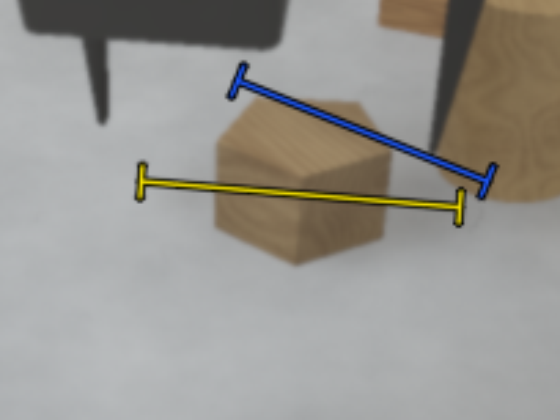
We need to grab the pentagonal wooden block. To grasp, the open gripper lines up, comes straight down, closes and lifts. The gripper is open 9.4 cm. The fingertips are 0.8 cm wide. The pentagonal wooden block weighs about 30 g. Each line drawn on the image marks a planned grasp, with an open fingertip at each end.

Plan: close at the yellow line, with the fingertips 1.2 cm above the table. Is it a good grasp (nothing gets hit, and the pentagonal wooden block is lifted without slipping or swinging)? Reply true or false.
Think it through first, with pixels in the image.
Open fingertips: (141, 181) and (459, 207)
Way in: clear.
The fingers overlap it by 1.8 cm from their tips.
Width at the pads: 5.0 cm
Once gripped, the pads press on it head-on.
Weight: about 30 g
Center of mass: (301, 176), 0.6 cm horizontally from the middle of where it's gripped
The pads can hold that.
Answer: true
